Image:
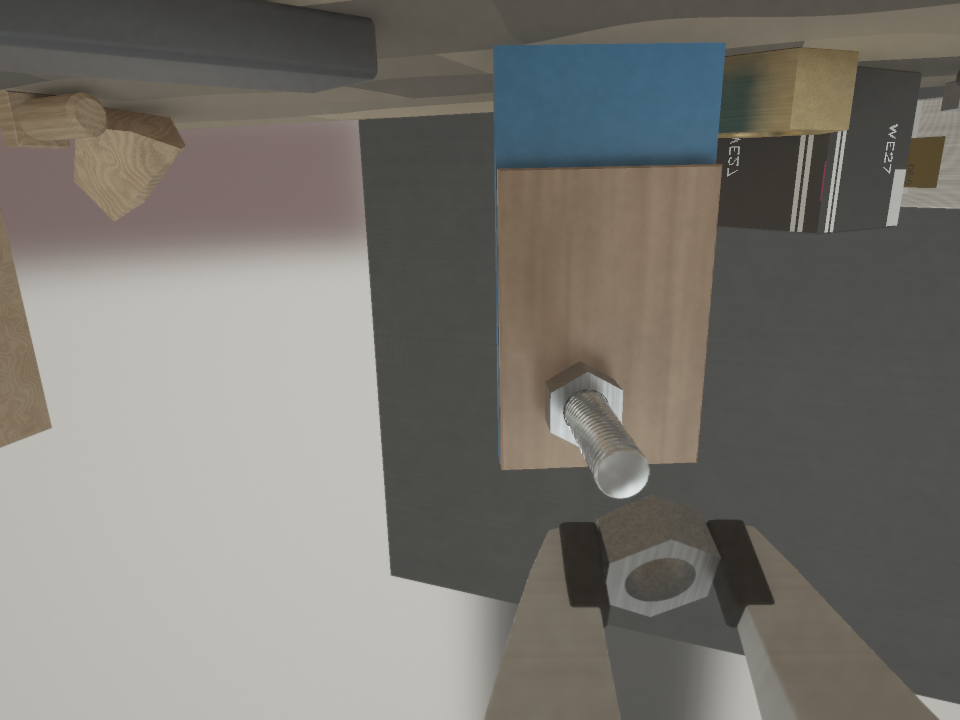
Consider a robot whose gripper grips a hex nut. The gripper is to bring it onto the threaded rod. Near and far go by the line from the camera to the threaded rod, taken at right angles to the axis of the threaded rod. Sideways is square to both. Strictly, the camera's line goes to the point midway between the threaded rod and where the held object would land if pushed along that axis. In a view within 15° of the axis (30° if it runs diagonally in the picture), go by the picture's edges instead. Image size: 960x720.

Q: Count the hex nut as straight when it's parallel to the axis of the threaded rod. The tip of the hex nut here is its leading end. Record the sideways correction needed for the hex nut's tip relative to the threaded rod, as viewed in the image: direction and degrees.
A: Left, 8.4°
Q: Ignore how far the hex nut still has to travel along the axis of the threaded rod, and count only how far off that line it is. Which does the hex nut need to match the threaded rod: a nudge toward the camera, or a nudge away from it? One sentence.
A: It needs a nudge toward the camera.
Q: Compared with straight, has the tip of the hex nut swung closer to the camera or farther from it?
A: closer
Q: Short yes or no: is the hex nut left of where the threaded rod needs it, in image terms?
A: Yes
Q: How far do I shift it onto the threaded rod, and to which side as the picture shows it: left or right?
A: 2 mm to the right
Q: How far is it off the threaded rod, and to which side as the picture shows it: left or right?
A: 2 mm to the left
